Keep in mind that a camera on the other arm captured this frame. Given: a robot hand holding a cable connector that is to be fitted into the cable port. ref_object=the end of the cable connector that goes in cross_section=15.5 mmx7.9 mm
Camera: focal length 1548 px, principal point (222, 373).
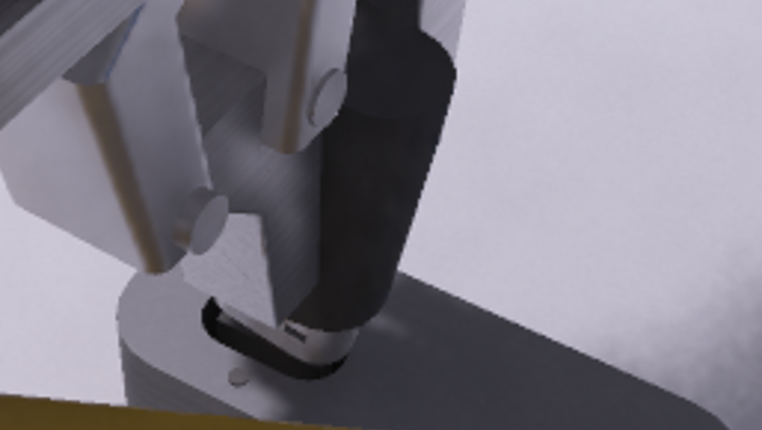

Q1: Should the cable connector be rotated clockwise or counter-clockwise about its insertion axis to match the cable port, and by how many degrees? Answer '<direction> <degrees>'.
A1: counter-clockwise 3.3
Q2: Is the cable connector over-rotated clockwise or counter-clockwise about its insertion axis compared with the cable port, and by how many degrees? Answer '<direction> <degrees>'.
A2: clockwise 3.3
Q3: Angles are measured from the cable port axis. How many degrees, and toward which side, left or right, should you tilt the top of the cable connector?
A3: 8.4 degrees, left
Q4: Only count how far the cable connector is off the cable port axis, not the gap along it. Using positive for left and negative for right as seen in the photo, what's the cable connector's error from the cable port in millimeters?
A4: -1 mm
